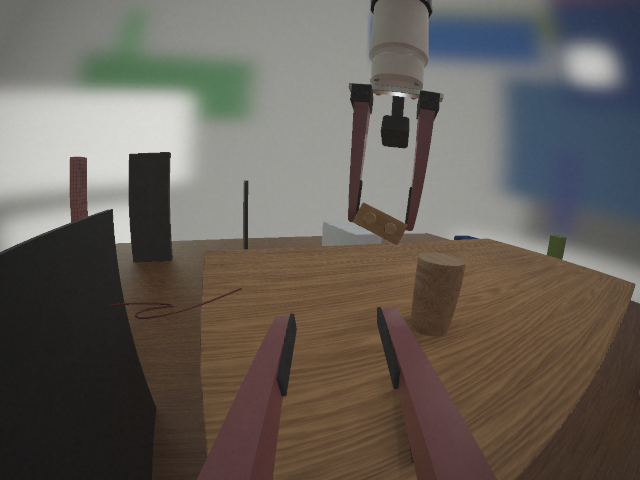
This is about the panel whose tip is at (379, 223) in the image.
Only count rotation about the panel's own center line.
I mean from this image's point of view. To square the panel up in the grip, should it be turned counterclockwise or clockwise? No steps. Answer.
counterclockwise
